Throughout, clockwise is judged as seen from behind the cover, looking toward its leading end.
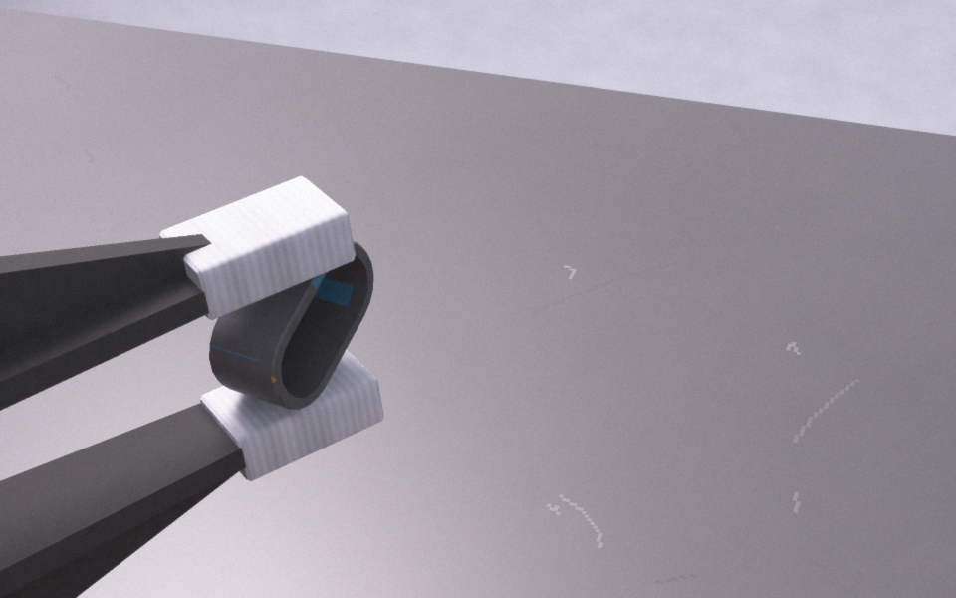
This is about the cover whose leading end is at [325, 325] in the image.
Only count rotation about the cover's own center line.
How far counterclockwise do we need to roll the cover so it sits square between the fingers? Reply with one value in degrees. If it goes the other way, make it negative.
26
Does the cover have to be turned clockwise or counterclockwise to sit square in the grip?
Counterclockwise
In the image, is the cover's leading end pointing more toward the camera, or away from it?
Toward
